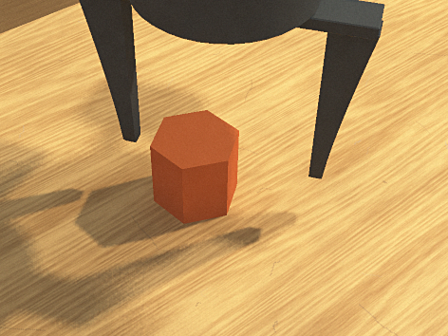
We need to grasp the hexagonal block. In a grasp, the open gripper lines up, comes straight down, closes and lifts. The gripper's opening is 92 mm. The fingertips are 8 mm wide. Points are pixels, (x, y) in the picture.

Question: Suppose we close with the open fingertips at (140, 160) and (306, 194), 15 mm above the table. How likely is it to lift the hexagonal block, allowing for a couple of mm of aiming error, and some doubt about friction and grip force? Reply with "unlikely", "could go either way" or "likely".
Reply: likely
